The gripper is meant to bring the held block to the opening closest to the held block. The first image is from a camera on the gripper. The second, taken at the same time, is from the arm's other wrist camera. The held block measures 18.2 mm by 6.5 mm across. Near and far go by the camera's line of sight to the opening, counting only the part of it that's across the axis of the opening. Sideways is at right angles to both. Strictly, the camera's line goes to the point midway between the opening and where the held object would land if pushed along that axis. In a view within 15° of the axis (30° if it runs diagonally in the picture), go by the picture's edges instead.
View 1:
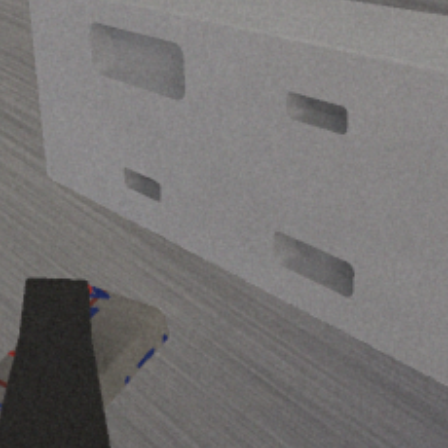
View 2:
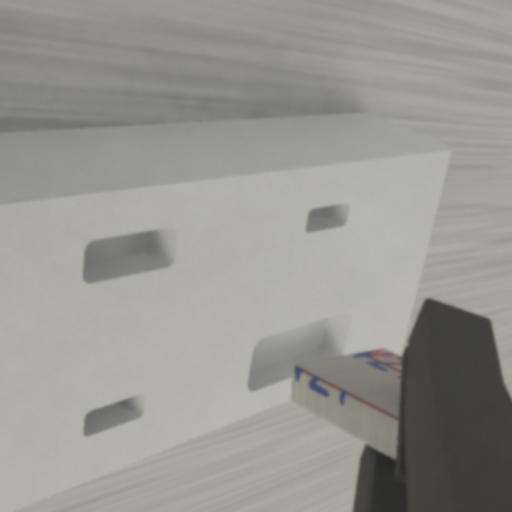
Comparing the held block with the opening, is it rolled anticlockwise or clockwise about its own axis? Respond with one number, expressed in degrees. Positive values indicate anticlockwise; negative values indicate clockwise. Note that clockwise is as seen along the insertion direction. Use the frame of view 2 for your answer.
0.0
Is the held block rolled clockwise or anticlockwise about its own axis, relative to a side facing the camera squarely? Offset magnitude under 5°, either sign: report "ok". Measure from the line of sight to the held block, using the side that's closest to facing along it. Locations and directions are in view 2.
Anticlockwise
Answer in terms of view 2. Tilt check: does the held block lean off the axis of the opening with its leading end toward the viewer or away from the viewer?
Away
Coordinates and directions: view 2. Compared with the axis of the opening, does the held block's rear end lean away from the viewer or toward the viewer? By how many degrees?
18.1° toward
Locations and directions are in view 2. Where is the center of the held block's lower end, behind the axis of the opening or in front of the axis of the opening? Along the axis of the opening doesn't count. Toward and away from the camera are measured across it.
Behind
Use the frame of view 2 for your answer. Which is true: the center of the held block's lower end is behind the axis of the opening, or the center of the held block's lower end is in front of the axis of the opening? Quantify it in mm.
7 mm behind
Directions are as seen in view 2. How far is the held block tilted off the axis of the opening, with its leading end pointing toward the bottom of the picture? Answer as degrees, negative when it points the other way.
+1.6
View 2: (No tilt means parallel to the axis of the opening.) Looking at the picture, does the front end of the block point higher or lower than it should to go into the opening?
lower
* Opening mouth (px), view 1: (311, 263)
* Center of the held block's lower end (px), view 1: (123, 308)
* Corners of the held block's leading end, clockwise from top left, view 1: (78, 280), (164, 309), (171, 339), (86, 308)
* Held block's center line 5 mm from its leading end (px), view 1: (106, 327)
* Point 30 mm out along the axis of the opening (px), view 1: (190, 322)
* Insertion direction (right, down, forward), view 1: [0.84, -0.30, 0.44]
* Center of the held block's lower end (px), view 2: (340, 375)
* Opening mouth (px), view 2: (132, 254)
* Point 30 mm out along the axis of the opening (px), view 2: (271, 330)
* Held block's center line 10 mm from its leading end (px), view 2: (381, 395)
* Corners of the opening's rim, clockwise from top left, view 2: (85, 241), (179, 225), (174, 266), (81, 285)
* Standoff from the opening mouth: 40 mm
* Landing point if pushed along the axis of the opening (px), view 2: (155, 274)
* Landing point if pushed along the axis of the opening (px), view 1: (289, 232)
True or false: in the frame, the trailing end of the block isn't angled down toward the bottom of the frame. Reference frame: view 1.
False
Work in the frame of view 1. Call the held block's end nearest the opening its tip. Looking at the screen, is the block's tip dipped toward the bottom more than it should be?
No
